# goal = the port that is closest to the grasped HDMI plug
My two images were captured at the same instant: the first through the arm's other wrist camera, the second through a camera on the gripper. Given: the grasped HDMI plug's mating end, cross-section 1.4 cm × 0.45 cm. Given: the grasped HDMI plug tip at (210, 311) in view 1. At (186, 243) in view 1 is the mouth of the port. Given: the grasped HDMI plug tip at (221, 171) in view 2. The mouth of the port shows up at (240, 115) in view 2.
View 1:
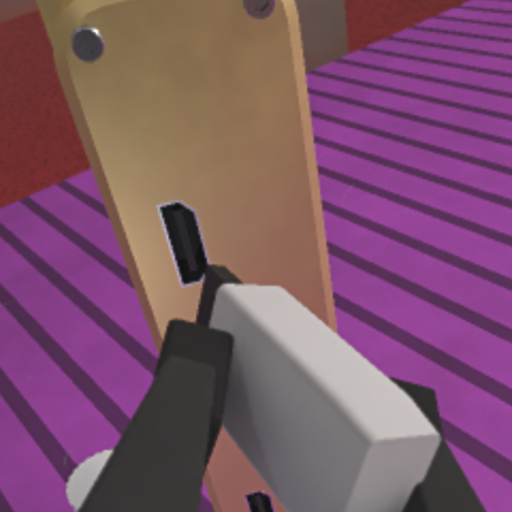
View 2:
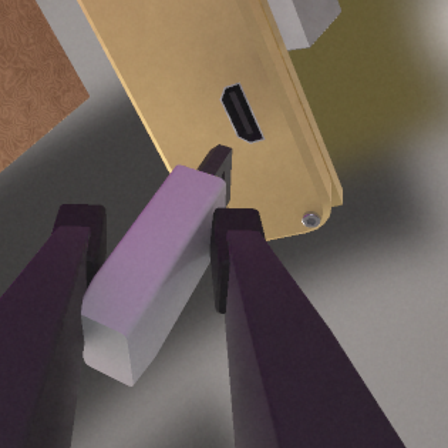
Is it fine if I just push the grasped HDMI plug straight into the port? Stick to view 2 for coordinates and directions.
Not yet. Tilt the grasped HDMI plug's tail end 13° right and 10° to the near side, pivoting on its tip. Turn it 27° counterclockwise, as seen from its tail end. Move the grasped HDMI plug 1.0 mm right and 0.7 mm to the near side. Then guide it straight in.
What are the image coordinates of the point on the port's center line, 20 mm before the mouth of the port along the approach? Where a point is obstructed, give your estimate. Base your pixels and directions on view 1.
(201, 307)
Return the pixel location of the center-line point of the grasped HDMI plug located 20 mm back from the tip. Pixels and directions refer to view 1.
(276, 381)
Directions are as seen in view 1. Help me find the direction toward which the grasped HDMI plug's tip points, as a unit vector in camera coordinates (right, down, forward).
[-0.46, -0.55, 0.70]
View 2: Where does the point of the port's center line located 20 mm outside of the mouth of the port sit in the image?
(227, 165)
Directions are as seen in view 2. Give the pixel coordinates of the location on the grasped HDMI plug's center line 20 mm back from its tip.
(174, 242)
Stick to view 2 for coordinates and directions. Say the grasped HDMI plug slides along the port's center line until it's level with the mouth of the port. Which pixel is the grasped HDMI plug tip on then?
(235, 116)
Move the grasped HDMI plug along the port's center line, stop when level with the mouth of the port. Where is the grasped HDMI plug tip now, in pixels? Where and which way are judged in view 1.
(193, 242)
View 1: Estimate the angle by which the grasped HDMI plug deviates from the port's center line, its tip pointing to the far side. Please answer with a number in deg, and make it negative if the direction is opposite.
+1
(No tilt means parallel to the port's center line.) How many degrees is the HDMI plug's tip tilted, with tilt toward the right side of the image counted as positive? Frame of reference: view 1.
-17°
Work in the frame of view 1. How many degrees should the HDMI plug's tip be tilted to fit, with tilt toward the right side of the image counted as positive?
17°
